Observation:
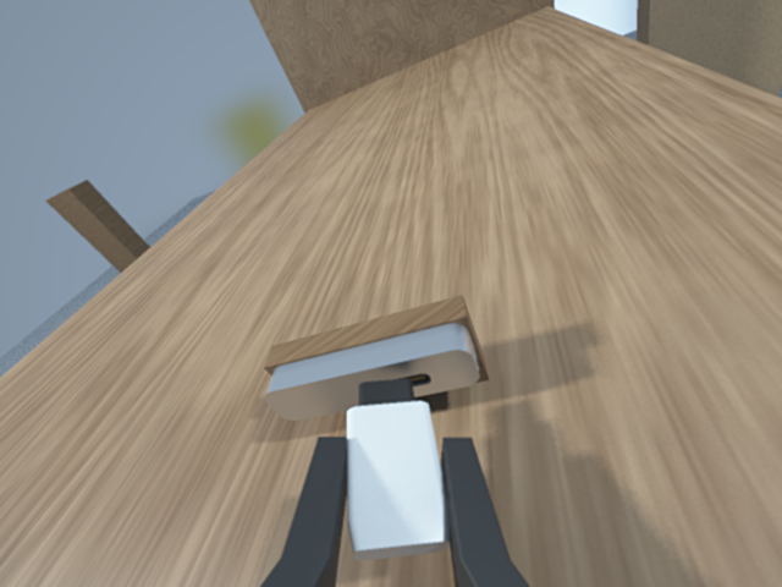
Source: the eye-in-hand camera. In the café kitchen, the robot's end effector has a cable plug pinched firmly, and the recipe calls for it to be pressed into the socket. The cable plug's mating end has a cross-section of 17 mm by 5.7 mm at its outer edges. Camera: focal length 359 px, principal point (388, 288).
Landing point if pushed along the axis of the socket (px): (385, 374)
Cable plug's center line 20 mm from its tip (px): (391, 446)

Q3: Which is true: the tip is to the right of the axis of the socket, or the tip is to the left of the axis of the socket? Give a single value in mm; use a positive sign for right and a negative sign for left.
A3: -7
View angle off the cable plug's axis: 55 degrees

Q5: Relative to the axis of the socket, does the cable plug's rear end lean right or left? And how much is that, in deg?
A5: Right, 7 degrees

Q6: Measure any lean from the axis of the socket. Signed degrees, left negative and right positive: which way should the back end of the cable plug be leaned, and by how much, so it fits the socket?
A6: -7°
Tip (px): (385, 385)
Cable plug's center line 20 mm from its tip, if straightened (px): (382, 446)

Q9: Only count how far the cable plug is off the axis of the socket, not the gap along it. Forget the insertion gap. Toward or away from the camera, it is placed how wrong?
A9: Too much toward the camera

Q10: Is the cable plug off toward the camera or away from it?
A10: toward
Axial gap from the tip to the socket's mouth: 4 mm
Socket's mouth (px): (405, 382)

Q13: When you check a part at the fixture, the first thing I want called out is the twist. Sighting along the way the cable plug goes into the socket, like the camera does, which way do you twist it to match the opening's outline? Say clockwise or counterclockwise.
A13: counterclockwise

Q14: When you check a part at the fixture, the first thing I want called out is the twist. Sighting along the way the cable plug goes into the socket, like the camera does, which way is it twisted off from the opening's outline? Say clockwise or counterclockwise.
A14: clockwise
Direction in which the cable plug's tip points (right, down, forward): [-0.09, -0.64, 0.77]
